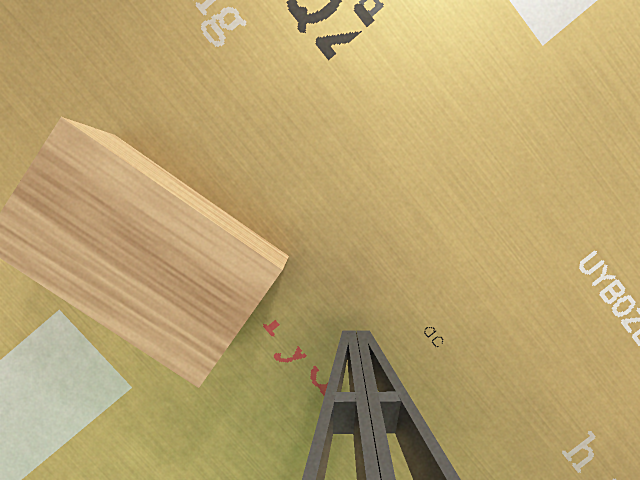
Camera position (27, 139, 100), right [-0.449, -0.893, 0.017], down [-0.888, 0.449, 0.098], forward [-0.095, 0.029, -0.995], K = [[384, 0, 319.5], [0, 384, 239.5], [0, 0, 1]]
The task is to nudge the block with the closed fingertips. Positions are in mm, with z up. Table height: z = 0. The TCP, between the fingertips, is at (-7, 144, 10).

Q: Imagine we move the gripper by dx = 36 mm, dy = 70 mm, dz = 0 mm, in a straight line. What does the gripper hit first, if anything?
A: The block

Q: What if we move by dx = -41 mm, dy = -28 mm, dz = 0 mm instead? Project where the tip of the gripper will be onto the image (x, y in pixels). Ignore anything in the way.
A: (529, 428)

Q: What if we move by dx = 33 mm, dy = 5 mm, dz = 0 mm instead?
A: (274, 222)
